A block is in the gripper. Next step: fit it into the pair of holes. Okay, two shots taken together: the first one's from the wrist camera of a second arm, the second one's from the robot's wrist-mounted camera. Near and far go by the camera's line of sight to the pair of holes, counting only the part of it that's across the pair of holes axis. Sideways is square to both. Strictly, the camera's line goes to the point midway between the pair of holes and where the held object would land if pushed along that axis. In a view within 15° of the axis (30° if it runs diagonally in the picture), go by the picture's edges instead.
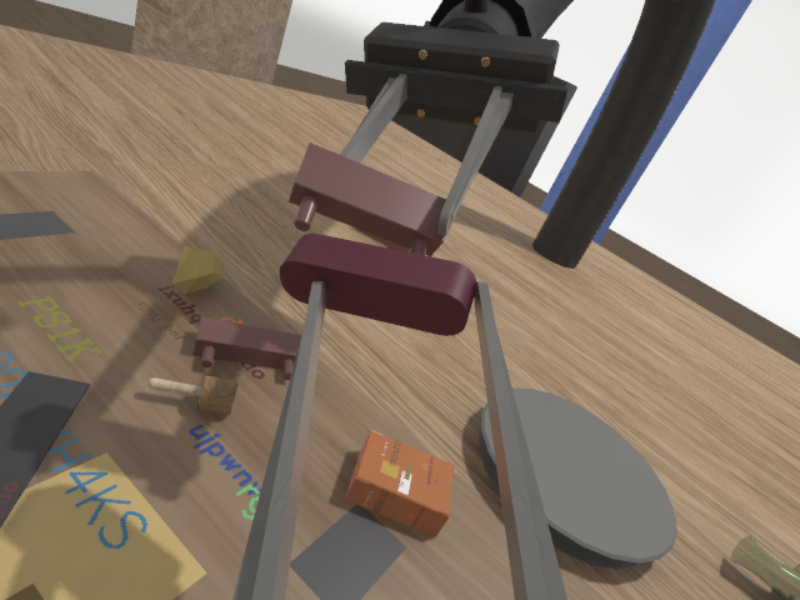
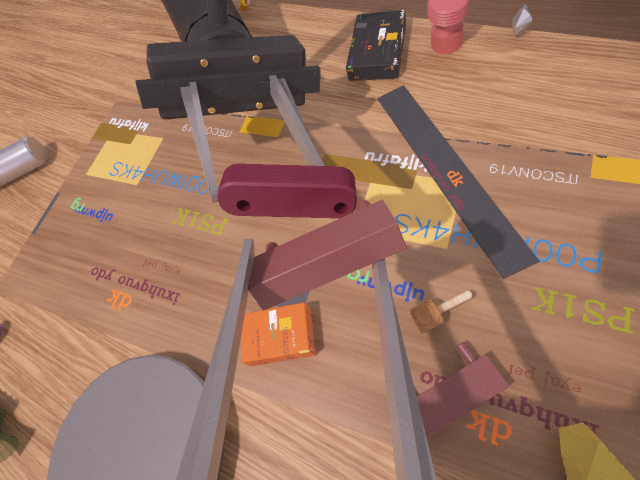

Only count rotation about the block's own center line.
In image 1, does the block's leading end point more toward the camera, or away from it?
Toward

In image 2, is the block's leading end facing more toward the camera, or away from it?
Away

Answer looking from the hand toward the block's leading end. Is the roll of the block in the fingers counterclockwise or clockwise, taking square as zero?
Counterclockwise

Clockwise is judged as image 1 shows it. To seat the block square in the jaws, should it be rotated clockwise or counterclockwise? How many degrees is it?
Counterclockwise, 25.6°

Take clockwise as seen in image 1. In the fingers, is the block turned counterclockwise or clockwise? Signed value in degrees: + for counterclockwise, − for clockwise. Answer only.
-25.6
